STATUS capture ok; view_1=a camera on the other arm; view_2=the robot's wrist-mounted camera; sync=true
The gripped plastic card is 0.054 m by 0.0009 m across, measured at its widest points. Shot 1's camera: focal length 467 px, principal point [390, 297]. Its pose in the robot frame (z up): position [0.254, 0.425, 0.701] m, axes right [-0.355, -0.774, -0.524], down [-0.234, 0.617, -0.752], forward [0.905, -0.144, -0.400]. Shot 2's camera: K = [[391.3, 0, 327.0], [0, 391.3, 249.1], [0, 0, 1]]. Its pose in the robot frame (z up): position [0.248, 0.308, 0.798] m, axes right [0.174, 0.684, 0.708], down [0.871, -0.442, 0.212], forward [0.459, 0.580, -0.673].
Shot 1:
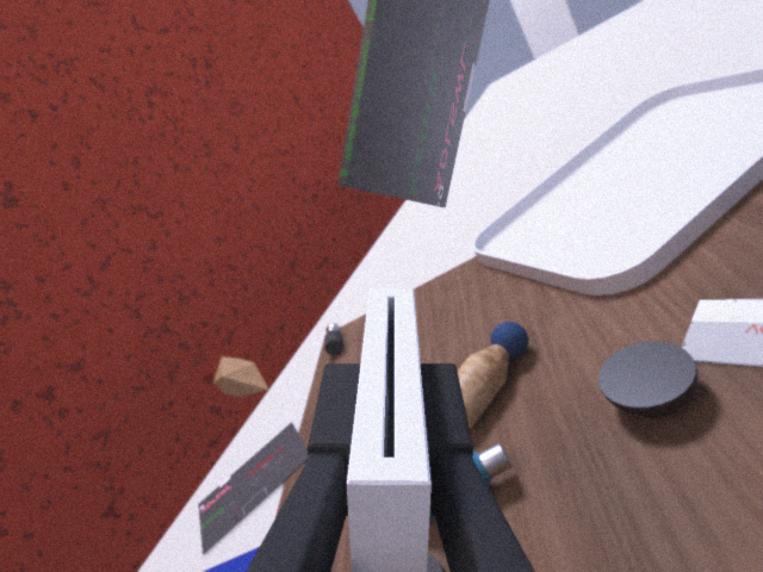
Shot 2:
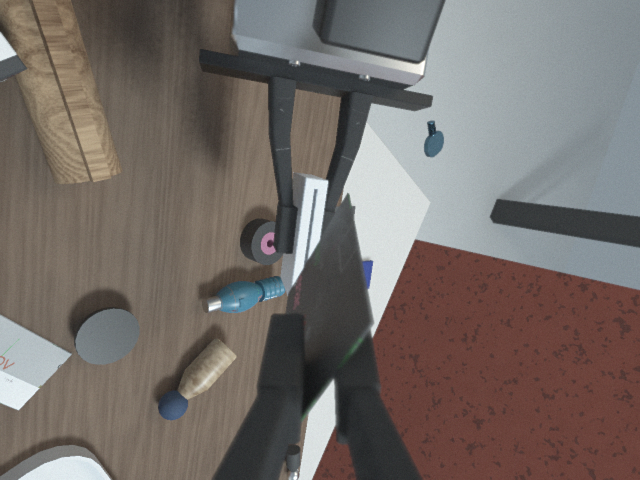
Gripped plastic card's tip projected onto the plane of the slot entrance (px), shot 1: [407, 371]
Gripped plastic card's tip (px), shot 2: [317, 246]
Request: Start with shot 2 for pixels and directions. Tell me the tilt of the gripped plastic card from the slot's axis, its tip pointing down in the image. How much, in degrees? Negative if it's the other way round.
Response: -11.2
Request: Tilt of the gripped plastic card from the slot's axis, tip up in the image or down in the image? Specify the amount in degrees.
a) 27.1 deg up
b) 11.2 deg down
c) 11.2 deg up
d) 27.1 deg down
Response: c
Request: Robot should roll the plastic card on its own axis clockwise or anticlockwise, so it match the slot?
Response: anticlockwise
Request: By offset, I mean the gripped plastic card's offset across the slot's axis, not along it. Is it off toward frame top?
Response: Yes
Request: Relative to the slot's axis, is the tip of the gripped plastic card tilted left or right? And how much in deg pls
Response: 12.6 deg right
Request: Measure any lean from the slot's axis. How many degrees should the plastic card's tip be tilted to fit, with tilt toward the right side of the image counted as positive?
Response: -12.6°
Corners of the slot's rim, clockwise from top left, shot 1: [388, 297], [394, 297], [394, 452], [383, 452]
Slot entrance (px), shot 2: [308, 242]
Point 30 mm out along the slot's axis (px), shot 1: [390, 203]
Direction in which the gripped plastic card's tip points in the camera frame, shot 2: [-0.01, -0.44, 0.90]
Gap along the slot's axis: 31.9 mm
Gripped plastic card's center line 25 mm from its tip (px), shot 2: [316, 275]
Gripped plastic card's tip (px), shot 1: [410, 200]
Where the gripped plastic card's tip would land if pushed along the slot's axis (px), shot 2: [304, 230]
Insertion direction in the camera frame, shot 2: [-0.23, -0.25, 0.94]
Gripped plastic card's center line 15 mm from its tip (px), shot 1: [429, 100]
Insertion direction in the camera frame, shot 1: [0.00, 0.91, 0.42]
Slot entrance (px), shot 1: [390, 354]
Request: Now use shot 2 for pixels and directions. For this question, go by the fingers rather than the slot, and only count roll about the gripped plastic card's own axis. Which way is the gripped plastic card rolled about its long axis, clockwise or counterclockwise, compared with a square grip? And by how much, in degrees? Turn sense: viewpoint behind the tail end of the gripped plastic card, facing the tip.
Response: 27.5 deg clockwise
